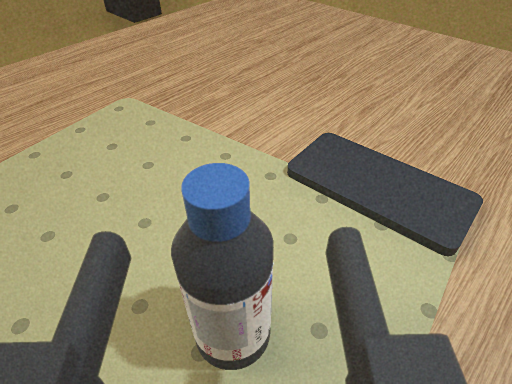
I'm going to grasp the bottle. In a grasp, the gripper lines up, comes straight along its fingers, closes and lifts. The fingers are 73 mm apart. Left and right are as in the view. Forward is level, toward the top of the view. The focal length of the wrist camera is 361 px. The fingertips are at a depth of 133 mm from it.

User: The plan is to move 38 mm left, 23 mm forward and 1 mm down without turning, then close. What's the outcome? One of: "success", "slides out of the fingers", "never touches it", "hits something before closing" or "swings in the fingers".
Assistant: hits something before closing
